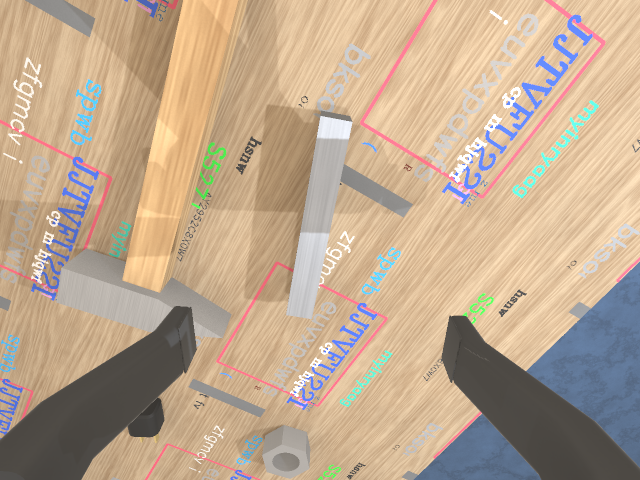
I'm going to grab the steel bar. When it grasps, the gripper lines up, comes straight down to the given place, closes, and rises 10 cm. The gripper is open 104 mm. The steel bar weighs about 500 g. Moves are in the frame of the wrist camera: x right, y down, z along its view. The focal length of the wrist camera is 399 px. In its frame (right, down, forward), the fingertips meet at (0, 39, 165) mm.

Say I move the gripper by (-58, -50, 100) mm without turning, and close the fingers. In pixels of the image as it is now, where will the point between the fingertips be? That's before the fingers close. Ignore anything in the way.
(232, 222)

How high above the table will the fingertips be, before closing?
13 mm

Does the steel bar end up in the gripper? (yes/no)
no
